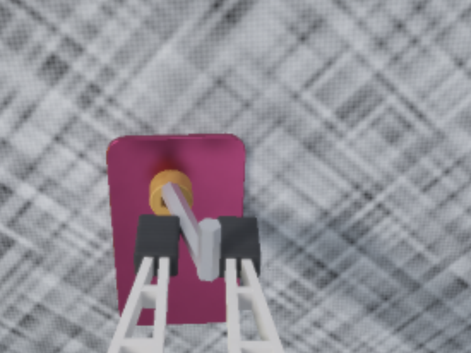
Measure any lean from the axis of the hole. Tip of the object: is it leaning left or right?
Left.
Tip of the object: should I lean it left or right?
Right.
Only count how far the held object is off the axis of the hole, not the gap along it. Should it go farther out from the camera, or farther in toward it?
Farther out from the camera, 4.9 mm.
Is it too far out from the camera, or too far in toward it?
Too far in toward the camera, 4.9 mm.
